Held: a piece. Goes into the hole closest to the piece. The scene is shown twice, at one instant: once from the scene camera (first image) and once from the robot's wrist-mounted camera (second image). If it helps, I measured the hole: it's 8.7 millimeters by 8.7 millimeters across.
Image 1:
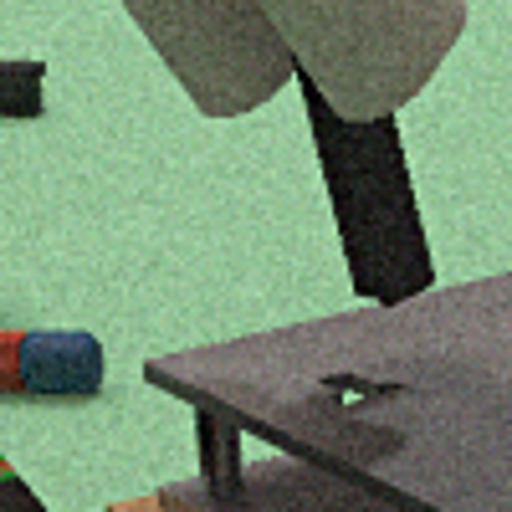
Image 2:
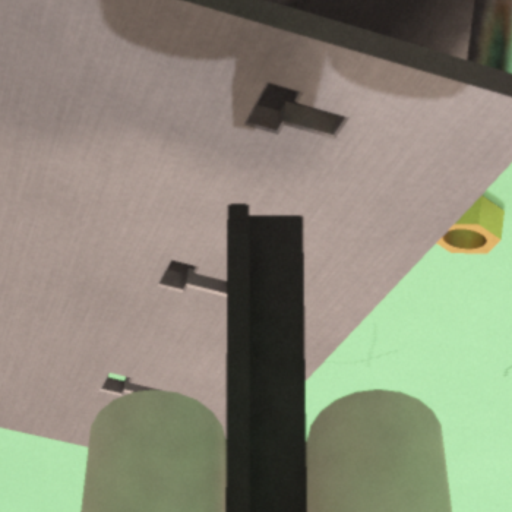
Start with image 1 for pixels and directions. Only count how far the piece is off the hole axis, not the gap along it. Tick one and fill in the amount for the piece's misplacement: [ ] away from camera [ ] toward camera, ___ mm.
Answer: Away from camera, 2.3 mm
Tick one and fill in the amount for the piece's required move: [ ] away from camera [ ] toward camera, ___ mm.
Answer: Toward camera, 2.3 mm
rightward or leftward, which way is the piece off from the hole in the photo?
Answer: rightward
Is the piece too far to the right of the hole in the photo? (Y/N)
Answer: Y
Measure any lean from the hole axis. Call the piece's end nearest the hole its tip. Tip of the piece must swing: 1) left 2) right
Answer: 1
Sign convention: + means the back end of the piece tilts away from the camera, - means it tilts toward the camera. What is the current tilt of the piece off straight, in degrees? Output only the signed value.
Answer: +3
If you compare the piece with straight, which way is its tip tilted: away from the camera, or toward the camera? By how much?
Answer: Toward the camera, 3 degrees
